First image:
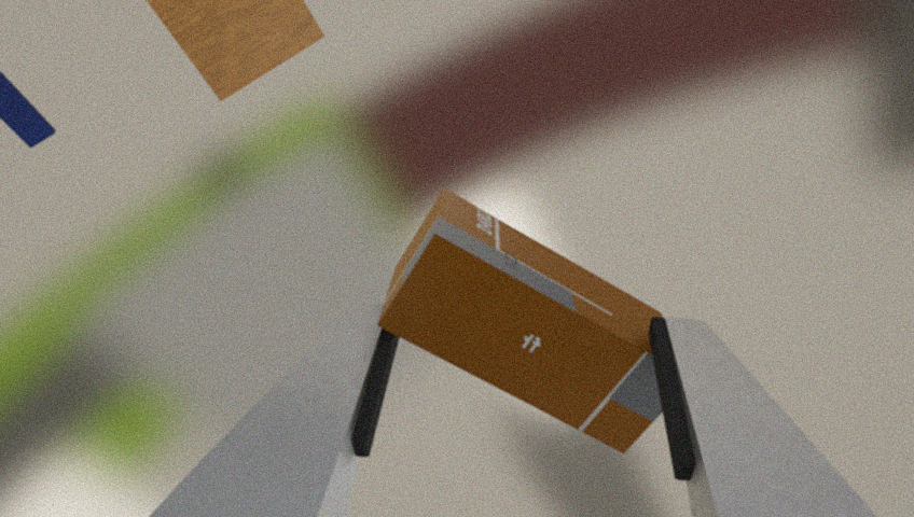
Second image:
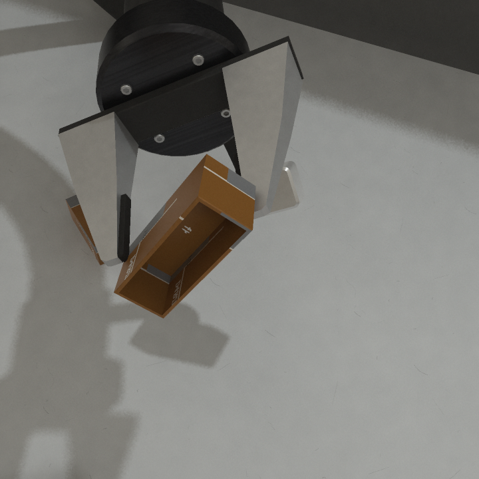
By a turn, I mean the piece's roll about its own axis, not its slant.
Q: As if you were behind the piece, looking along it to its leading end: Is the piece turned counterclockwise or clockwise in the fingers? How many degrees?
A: Clockwise, 31°
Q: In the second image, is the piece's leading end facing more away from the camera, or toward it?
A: Toward
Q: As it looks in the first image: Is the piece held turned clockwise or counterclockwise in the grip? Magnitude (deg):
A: Clockwise, 31°
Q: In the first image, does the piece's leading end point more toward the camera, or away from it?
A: Away
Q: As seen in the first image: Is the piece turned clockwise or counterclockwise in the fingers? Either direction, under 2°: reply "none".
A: Clockwise
